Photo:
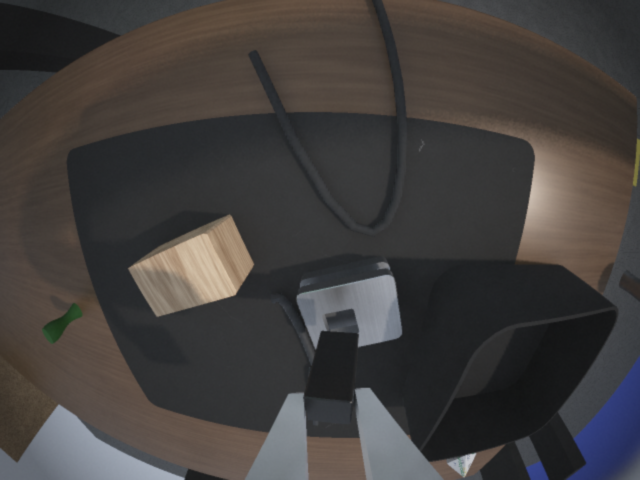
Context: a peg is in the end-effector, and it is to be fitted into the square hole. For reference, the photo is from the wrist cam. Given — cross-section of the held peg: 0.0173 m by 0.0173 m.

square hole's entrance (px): [341, 324]
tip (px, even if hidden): [339, 344]
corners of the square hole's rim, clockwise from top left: [321, 314], [353, 308], [359, 332], [329, 338]
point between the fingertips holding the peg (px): [329, 394]
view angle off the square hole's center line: 38 deg
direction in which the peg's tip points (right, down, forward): [0.15, -0.39, 0.91]
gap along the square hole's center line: 23.4 mm
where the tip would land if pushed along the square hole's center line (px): [339, 315]
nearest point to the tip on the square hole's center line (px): [341, 353]
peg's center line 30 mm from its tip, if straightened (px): [339, 396]
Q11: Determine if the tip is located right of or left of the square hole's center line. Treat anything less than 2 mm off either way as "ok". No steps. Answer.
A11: ok
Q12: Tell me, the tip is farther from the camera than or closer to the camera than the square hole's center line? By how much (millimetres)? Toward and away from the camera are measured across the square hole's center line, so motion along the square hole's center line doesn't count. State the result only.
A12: closer, 6.0 mm
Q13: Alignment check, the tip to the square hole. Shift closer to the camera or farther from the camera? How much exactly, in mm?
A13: farther, 6.0 mm
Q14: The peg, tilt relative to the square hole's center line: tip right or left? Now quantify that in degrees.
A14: right, 7 deg
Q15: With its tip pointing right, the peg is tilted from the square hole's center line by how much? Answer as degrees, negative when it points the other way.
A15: 7
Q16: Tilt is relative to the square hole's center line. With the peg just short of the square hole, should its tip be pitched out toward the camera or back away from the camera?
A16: Back away from the camera
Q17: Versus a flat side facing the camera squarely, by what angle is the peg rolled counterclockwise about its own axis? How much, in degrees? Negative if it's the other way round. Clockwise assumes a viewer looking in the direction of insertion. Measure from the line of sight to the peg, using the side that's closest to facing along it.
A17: 6
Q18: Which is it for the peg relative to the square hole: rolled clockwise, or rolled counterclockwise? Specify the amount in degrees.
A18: clockwise, 13 deg
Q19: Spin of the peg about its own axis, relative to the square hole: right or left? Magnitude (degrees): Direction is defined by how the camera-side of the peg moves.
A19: right, 13 deg
